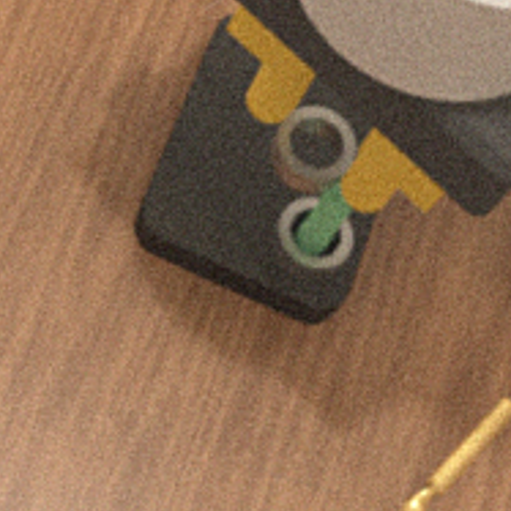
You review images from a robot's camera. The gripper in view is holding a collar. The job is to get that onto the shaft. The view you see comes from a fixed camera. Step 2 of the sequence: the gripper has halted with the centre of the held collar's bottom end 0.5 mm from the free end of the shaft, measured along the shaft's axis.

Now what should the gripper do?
Move the collar 9.6 mm right and 10.3 mm toward the bottom of the picture. Then slide it straight on.

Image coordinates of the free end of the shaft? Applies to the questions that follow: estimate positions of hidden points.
(344, 191)

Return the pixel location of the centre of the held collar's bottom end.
(308, 157)

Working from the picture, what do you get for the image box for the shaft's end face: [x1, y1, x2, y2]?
[329, 177, 360, 206]

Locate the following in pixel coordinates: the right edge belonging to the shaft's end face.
(360, 192)

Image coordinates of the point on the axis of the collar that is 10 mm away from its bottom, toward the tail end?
(316, 144)

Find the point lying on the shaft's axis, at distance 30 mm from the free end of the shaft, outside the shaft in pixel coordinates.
(372, 151)

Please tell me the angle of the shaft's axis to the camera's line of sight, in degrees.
27 degrees

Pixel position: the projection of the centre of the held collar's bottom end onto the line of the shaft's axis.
(345, 191)

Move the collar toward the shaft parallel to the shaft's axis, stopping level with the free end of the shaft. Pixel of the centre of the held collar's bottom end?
(307, 157)

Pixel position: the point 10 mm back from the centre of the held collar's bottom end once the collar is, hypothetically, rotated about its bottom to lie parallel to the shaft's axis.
(316, 143)
